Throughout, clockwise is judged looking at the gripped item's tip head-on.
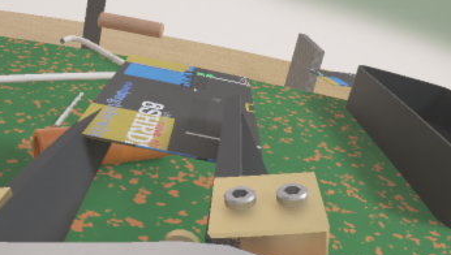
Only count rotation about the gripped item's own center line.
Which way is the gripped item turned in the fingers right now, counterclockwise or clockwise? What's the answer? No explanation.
counterclockwise
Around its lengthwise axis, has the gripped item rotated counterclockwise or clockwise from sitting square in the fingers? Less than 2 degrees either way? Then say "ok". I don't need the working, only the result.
counterclockwise
